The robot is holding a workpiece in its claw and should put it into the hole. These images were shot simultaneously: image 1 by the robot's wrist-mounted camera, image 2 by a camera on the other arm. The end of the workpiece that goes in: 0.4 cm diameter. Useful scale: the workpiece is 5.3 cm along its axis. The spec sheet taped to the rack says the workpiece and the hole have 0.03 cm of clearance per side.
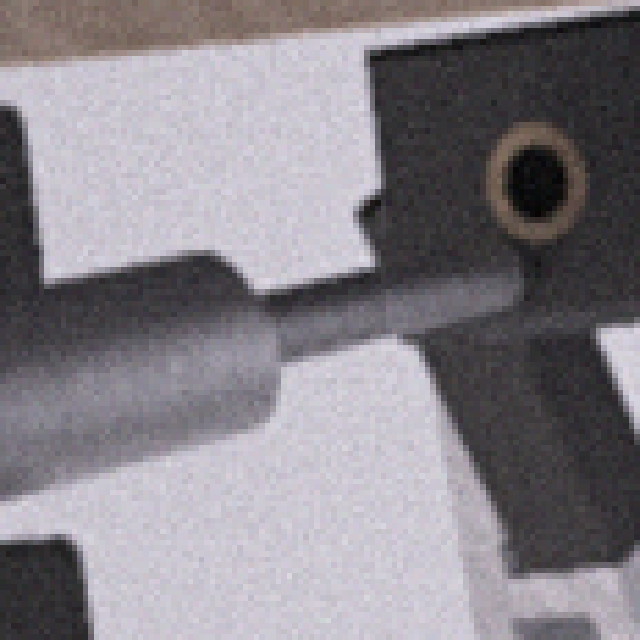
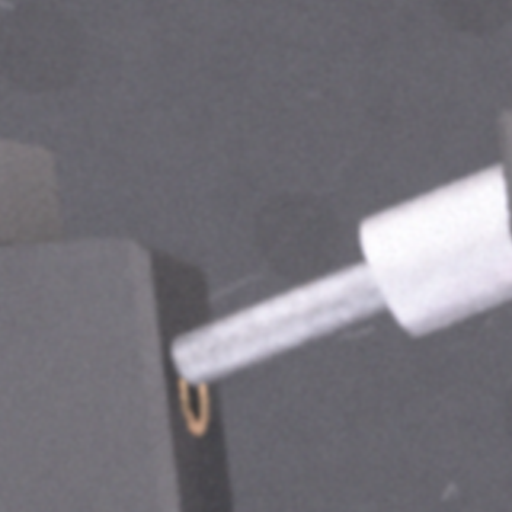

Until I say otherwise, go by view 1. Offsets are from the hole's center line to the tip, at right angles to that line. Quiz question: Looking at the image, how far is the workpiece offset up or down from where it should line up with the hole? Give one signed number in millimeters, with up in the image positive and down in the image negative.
-5 mm

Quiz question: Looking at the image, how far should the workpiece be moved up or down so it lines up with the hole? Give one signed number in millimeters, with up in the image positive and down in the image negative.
+5 mm

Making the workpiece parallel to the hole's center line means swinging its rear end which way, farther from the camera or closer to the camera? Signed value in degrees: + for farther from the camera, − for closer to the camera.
-16
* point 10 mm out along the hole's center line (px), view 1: [420, 179]
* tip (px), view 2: [180, 364]
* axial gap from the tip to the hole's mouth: 1 mm
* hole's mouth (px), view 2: [193, 394]
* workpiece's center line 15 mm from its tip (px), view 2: [357, 292]
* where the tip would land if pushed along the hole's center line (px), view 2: [172, 365]

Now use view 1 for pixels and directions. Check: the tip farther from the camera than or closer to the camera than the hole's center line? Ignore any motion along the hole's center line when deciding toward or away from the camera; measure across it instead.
farther

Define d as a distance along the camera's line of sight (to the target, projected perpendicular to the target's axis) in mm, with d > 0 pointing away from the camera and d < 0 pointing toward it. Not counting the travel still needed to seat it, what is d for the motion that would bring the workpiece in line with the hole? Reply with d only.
-2
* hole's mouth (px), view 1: [536, 182]
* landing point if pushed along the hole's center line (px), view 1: [514, 269]
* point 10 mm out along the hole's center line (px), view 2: [320, 383]

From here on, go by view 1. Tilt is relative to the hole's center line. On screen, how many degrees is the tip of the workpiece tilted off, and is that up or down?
11°, up
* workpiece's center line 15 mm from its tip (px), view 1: [275, 328]
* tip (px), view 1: [507, 270]

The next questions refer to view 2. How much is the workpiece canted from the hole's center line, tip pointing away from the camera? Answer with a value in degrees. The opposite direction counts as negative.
9

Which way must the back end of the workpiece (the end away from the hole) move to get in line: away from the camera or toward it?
Away from the camera

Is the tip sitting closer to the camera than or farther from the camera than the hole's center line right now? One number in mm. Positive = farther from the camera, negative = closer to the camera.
-5

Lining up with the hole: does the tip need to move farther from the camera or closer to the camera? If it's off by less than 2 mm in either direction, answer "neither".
farther
